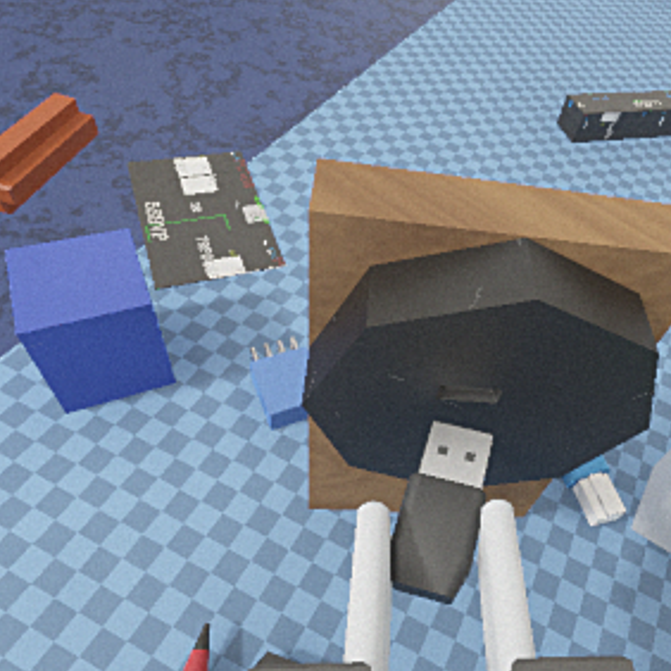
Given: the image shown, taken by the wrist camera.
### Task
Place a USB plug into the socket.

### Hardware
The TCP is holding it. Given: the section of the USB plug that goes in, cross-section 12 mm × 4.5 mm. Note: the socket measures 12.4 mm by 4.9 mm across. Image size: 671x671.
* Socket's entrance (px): (469, 394)
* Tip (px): (462, 432)
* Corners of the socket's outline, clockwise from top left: (439, 385), (503, 389), (496, 403), (435, 398)
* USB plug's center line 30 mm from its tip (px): (422, 588)
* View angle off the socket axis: 58°
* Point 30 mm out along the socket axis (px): (479, 550)
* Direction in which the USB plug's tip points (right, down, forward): [0.25, -0.80, 0.55]
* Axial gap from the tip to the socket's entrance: 4.8 mm
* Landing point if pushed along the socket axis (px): (461, 411)

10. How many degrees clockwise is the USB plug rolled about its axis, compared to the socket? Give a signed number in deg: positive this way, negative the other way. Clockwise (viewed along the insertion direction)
-9

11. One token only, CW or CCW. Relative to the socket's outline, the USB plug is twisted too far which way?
CCW

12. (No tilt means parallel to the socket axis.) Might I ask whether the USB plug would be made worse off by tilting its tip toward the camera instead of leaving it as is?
Yes

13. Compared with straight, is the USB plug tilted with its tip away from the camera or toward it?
It's tilted with its tip toward the camera.

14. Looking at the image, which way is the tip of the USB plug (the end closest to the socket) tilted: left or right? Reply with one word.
right

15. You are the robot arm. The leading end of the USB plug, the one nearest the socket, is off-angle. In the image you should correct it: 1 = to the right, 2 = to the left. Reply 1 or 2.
2

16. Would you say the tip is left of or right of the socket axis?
Left

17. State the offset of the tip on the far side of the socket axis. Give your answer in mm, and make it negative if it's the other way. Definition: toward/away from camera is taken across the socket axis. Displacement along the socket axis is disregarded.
6.2

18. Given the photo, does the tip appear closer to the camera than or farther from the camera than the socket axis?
Farther
